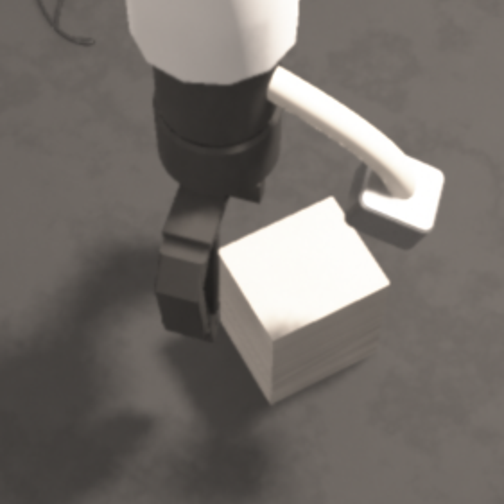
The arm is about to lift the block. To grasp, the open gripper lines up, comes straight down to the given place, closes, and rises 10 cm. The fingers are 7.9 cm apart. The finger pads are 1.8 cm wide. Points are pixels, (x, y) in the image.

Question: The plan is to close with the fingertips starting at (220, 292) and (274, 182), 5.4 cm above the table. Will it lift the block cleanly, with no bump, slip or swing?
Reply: No.
